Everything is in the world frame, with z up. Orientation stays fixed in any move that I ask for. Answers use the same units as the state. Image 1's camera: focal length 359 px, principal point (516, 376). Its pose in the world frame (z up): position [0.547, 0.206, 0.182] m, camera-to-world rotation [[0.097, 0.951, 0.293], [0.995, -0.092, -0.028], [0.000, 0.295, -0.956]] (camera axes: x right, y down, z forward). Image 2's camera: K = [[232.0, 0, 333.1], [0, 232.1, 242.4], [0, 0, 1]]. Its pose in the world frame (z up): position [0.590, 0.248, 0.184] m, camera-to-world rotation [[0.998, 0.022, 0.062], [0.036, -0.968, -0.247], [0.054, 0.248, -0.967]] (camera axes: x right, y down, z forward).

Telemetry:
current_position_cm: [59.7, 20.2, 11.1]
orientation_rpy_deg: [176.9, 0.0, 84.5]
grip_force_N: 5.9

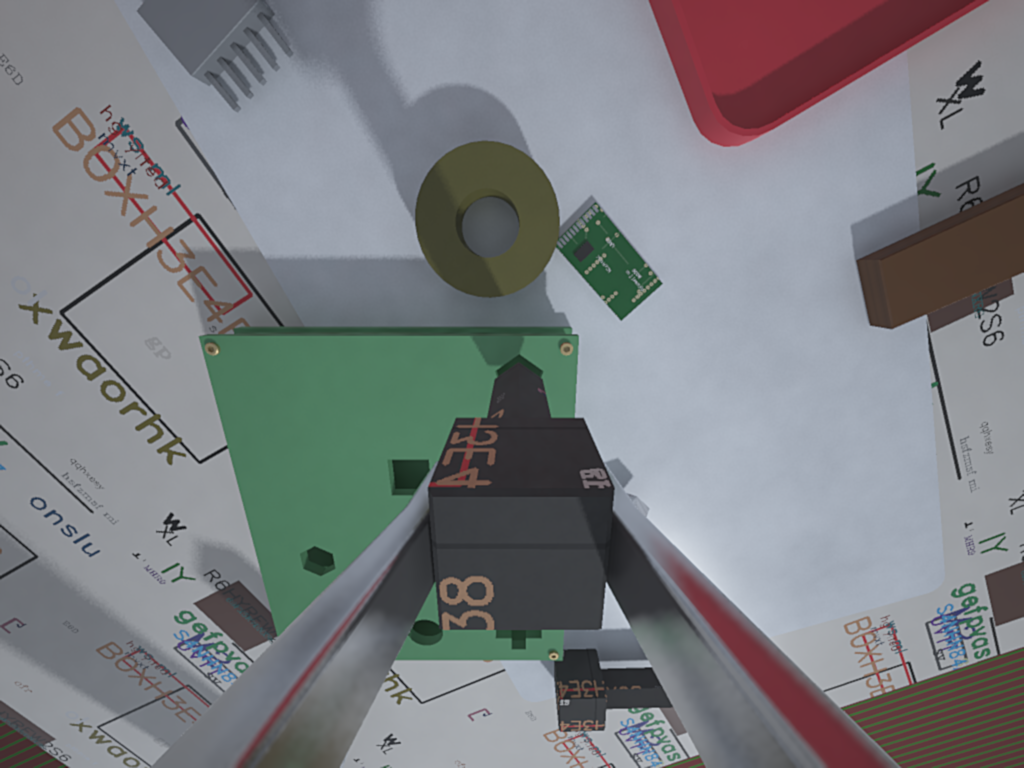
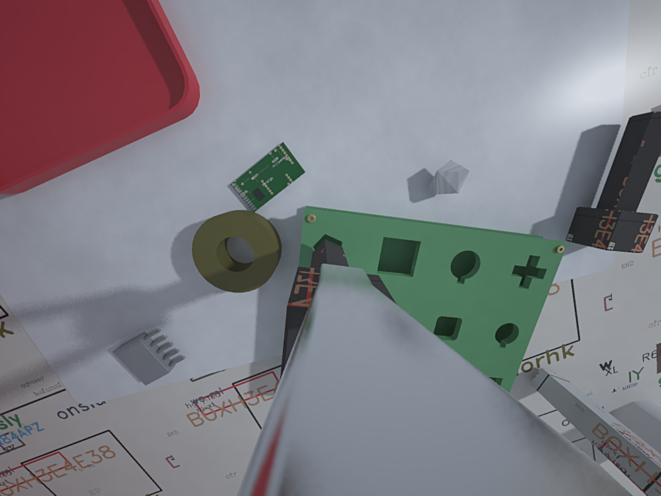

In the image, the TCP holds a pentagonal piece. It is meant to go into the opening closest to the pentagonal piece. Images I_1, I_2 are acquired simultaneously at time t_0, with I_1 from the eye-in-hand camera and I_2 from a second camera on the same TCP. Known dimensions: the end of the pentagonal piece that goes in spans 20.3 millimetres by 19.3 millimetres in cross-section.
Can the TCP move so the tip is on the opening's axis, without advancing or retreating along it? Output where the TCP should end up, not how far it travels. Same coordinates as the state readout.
[59.7, 20.2, 11.1]
